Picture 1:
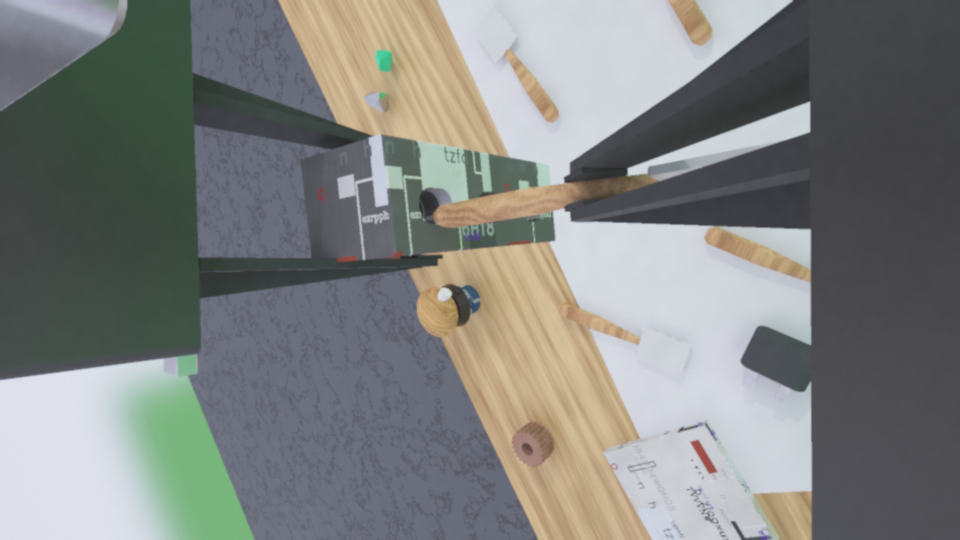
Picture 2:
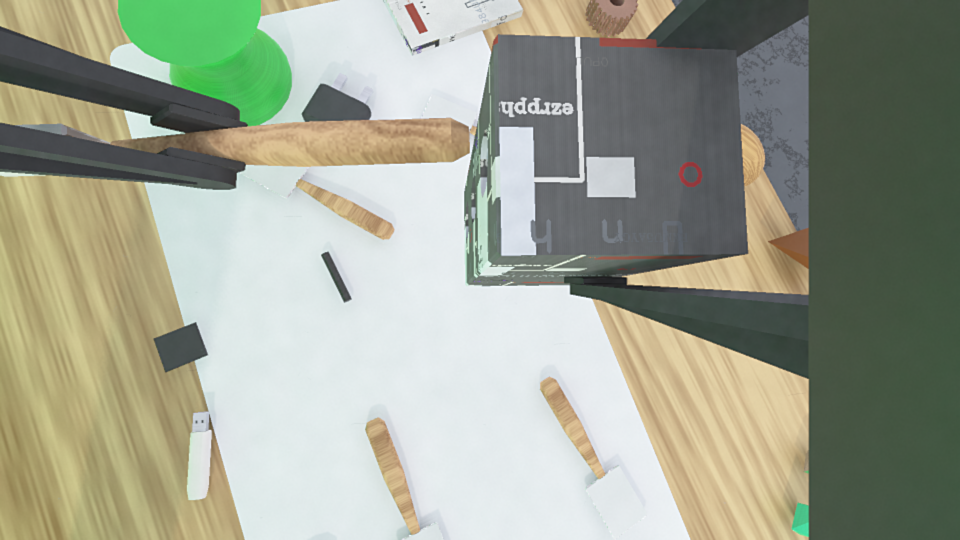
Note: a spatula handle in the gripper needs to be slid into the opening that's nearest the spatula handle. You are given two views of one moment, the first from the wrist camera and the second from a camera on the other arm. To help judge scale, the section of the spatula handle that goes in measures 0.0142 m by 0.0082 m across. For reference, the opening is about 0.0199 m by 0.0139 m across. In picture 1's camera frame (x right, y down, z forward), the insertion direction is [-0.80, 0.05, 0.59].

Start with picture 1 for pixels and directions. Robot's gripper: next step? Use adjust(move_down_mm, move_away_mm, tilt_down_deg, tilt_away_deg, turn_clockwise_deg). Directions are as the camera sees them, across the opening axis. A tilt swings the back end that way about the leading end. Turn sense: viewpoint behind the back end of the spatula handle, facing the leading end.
adjust(-4.6, 3.2, 1, -3, -3)
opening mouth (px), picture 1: [436, 206]
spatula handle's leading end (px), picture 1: [440, 218]
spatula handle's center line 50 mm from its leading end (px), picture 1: [564, 195]
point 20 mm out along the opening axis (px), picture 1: [478, 198]
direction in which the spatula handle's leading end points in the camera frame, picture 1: [-0.83, 0.08, 0.55]
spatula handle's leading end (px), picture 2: [469, 140]
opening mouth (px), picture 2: [483, 164]
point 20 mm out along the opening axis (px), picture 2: [398, 163]
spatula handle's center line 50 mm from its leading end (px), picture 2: [250, 146]
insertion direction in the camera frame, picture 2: [1.00, -0.01, 0.08]
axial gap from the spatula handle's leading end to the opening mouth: 3 mm
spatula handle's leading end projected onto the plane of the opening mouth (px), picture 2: [484, 140]
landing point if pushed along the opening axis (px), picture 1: [433, 219]
